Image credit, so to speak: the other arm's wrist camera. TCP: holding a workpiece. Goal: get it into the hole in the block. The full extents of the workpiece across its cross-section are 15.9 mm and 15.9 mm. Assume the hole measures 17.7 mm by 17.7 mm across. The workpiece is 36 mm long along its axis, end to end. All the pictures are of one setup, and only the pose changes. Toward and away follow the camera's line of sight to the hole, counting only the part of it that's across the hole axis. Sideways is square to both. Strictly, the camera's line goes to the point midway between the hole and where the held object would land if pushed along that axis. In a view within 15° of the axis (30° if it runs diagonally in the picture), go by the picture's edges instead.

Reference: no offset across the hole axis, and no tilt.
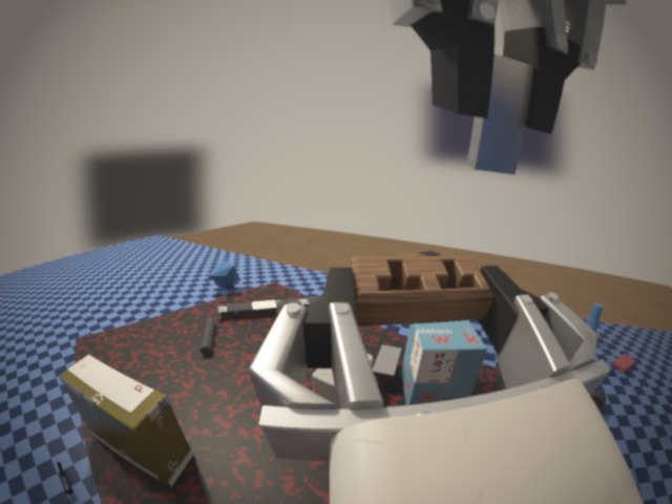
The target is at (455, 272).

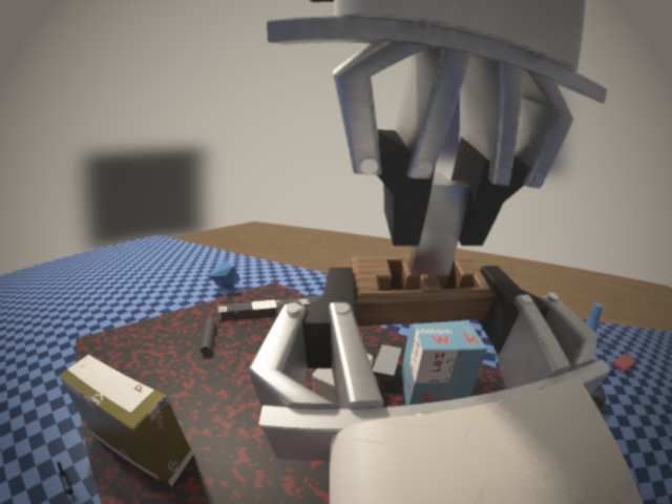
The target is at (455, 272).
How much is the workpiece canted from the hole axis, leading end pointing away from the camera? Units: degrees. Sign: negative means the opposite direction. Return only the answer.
-3
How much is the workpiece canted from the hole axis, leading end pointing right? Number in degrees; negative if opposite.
1
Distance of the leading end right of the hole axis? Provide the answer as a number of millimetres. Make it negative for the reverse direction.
-13.2
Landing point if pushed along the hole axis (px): (424, 268)
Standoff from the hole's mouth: 2.9 mm

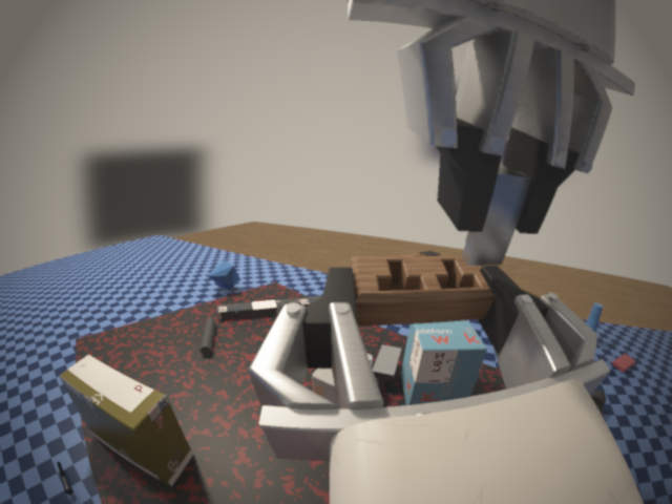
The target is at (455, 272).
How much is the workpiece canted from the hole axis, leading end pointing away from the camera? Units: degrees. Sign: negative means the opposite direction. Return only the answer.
0
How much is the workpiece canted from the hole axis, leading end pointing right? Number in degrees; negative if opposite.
0
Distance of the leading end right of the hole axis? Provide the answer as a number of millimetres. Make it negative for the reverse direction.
6.0
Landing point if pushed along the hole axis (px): (469, 274)
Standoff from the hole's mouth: 11.2 mm

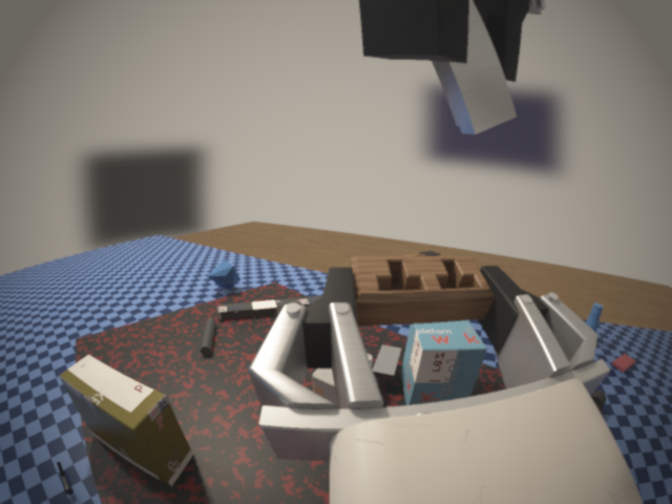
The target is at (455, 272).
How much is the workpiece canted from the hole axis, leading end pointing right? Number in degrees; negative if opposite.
25
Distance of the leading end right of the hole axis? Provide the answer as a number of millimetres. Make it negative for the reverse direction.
-4.0
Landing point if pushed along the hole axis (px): (438, 291)
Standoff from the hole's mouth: 61.5 mm

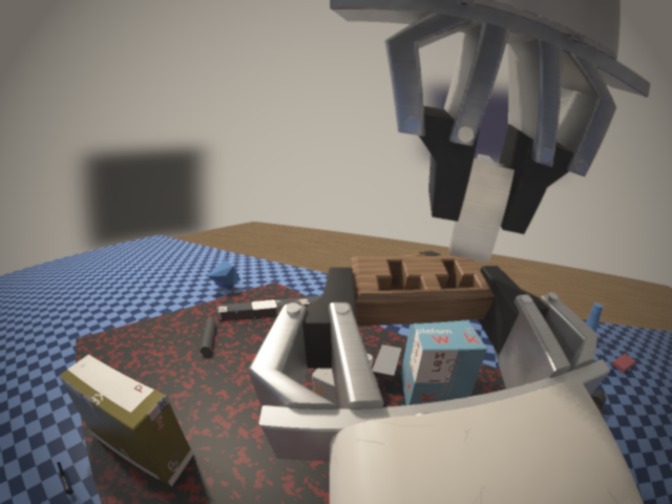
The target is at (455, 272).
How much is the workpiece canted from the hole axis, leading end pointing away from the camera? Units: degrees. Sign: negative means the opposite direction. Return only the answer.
-2
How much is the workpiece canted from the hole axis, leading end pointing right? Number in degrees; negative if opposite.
2
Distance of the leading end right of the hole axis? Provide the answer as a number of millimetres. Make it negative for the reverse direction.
1.9
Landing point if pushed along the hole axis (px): (460, 271)
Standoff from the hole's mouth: 12.2 mm

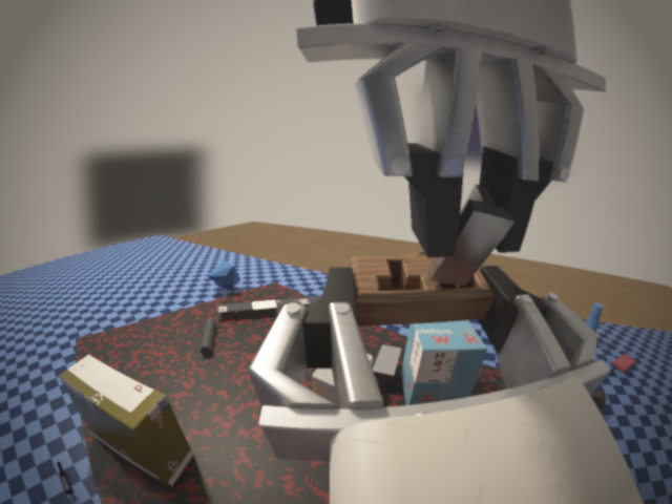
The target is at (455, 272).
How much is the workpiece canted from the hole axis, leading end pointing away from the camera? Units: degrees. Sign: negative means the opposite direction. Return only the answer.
8
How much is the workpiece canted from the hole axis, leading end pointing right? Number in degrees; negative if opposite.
-14
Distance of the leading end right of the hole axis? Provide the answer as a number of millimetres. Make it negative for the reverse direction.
-5.1
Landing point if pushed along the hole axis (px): (442, 273)
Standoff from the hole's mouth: 3.2 mm

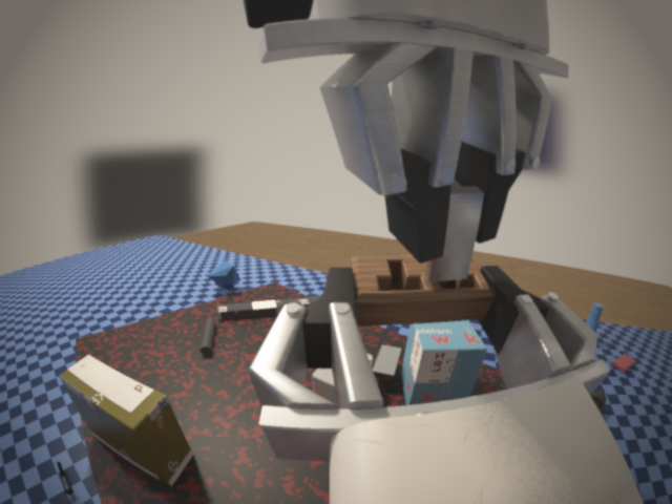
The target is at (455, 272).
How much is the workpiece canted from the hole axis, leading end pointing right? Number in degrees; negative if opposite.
5
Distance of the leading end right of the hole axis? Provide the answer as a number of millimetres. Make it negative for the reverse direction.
-5.8
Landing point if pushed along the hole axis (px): (440, 272)
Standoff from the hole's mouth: 2.8 mm
